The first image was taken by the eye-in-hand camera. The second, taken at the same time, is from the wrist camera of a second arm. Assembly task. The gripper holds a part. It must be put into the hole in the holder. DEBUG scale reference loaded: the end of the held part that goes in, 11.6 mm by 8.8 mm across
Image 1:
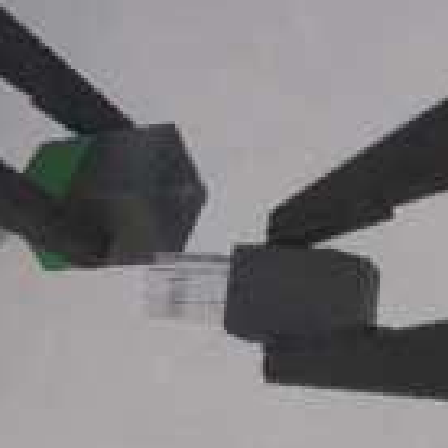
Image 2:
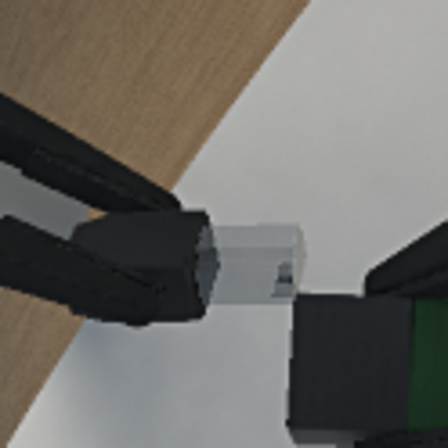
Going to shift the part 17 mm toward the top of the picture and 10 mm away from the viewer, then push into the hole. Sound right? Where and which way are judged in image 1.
No. Swing the part's rear end 5° toward the top of the picture and 5° toward the viewer, pivoting on its tip. Roll it 31° clockwise, as seen from its rear end. Then make that move, and guide it straight in.
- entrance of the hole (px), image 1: [174, 192]
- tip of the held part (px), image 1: [157, 289]
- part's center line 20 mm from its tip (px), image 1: [267, 295]
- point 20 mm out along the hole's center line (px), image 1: [277, 183]
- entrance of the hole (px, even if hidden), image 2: [294, 372]
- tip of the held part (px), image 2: [299, 263]
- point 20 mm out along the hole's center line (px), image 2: [158, 367]
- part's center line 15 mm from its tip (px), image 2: [205, 264]
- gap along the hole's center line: 1 mm
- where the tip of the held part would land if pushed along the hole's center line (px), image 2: [304, 263]
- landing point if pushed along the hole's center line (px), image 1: [153, 289]
